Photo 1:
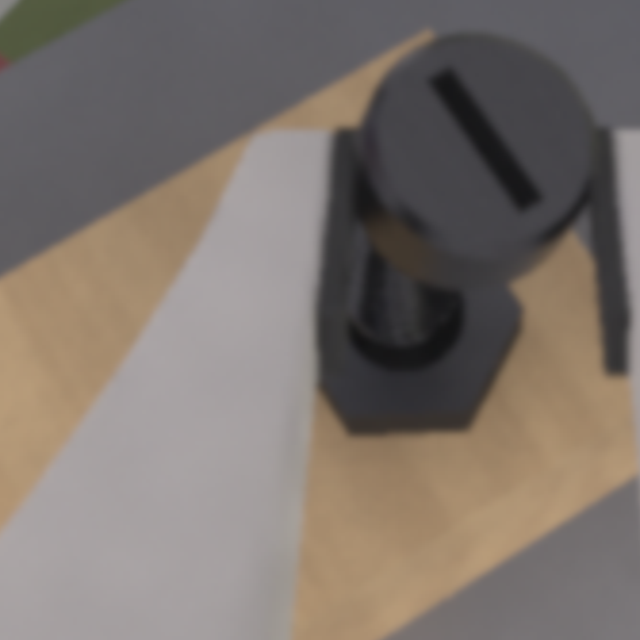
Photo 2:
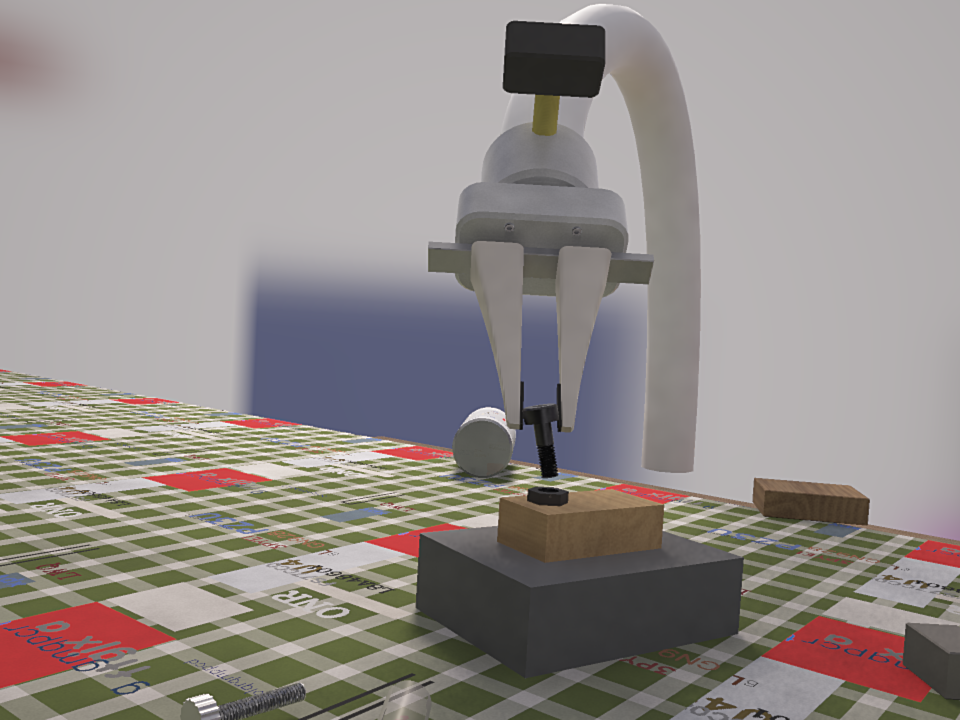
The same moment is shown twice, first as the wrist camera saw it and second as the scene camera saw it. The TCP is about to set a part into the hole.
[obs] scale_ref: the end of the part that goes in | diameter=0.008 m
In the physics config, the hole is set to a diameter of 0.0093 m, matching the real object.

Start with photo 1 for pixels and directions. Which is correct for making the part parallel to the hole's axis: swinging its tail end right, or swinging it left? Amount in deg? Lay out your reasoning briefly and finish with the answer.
Lower end at (396,294)
30 mm back along its center line: (481,144)
If it were straight, that would be at (384,130)
The difference has a component of 96.7 px right
At about 16.01 px/mm, that's 96.7 / 16.01 = 6.0 mm
Its tail end leans asin(6.0 / 30) = 12° that way, so its lower end points left
Answer: Left, 12°
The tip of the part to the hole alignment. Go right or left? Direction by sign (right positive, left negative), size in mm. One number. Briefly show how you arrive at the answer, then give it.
Lower end at (396,294), hole at (403,312)
Gap along the axis ≈ 5.9 mm
Pushed straight in, it lands at (397,321)
Its miss has a component of 6.4 px left
Scale that way ≈ 13.46 px/mm
Offset = 6.4 / 13.46 = 0.5 mm
Answer: 0.5
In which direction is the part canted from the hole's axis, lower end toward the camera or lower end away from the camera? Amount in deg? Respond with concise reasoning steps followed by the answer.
Lower end at (396,294)
30 mm back along its center line: (481,144)
If it were straight, that would be at (384,130)
The difference has a component of 17.1 px toward the camera
At about 14.76 px/mm, that's 17.1 / 14.76 = 1.2 mm
Its tail end leans asin(1.2 / 30) = 2° that way, so its lower end points away from the camera
Answer: Away, 2°
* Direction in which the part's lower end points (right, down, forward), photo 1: [-0.20, 0.42, 0.88]
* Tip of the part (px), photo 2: (549,476)
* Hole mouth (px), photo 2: (548,490)
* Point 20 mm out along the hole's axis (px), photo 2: (551,444)
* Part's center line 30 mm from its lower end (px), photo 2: (539,408)
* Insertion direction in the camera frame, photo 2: [-0.06, 1.00, 0.05]
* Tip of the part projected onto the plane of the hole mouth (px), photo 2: (549,490)
